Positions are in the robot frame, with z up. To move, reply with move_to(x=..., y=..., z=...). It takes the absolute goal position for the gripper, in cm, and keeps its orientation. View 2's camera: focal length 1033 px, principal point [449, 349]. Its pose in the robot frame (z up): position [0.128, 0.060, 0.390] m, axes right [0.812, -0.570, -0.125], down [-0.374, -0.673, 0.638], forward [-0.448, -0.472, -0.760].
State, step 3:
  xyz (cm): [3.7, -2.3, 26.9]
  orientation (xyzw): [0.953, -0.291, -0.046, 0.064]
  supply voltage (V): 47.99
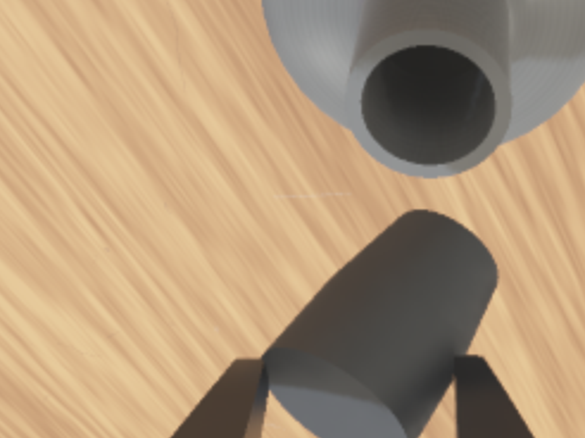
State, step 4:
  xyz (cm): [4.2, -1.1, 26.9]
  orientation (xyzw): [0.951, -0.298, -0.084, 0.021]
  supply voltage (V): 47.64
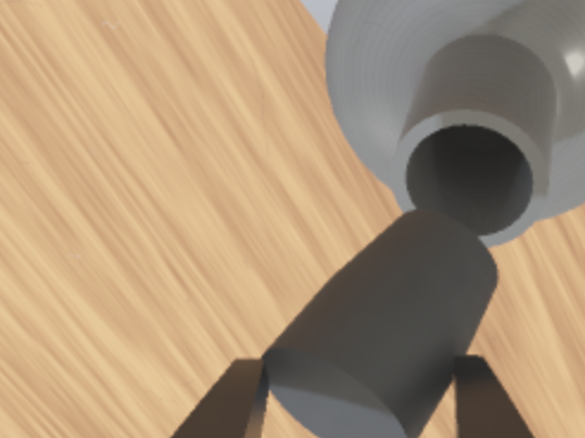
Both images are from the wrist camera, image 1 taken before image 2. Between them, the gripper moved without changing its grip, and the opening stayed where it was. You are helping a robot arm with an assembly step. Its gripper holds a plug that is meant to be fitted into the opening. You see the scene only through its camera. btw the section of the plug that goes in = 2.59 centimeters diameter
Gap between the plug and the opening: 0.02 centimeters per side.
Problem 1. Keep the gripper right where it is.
move_to(x=4.2, y=-1.1, z=26.9)
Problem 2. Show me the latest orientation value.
[0.951, -0.298, -0.084, 0.021]
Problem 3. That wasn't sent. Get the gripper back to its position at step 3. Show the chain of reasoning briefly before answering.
Now at [4.2, -1.1, 26.9]
Move by [-0.5, -1.2, 0.0]
x: 4.2 - 0.5 = 3.7
y: -1.1 - 1.2 = -2.3
z: 26.9 + 0.0 = 26.9
=> move_to(x=3.7, y=-2.3, z=26.9)
